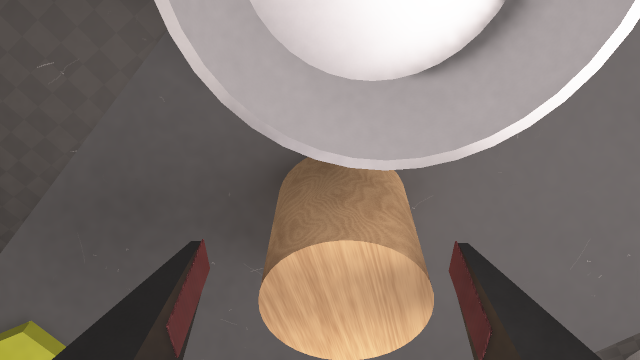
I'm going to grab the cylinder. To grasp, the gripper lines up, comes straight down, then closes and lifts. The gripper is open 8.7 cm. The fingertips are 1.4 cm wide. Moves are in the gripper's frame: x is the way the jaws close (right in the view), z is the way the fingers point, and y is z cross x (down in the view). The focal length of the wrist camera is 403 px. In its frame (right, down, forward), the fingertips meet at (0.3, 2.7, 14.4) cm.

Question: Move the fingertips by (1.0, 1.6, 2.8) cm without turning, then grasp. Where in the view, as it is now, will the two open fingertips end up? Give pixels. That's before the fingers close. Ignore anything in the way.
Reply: (252, 238) and (452, 239)

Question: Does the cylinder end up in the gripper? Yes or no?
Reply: Yes
